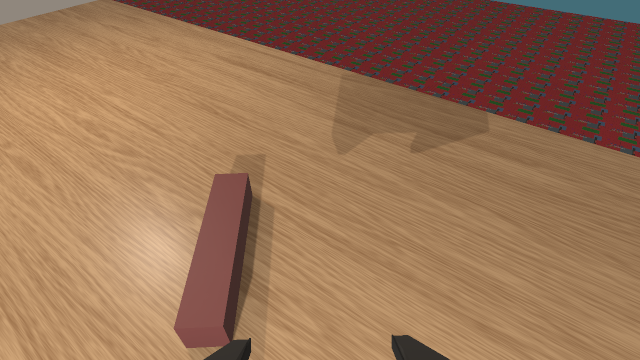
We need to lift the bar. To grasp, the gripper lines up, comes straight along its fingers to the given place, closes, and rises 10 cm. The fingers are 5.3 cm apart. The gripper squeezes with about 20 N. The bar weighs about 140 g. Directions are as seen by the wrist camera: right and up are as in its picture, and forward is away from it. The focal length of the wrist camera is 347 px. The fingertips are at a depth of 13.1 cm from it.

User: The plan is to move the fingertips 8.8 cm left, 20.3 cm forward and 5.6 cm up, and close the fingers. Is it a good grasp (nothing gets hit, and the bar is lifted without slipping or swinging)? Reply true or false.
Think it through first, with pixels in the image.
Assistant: Open fingertips: (201, 186) and (256, 184)
Their height above the table: 3.1 cm
Way in: clear.
The fingers overlap it by 0.5 cm from their tips.
Width at the pads: 3.2 cm
Once gripped, the pads press on it head-on.
Weight: about 140 g
Center of mass: (222, 246)
The pads can hold that.
Answer: true

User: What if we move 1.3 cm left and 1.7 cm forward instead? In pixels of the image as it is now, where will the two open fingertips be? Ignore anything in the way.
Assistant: (227, 325) and (351, 322)

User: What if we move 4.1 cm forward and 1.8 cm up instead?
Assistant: (267, 268) and (374, 265)
